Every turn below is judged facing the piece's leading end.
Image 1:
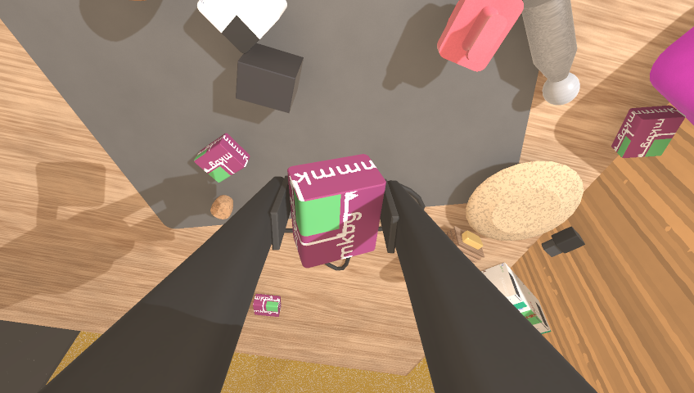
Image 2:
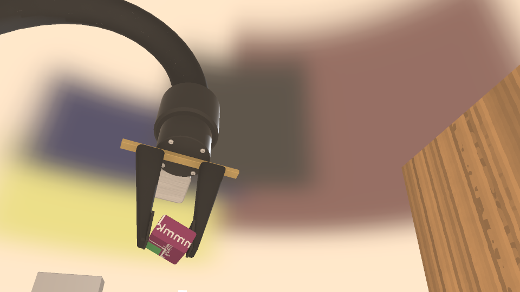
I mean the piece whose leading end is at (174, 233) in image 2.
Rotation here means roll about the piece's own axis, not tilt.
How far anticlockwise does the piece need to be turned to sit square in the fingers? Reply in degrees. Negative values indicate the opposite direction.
20
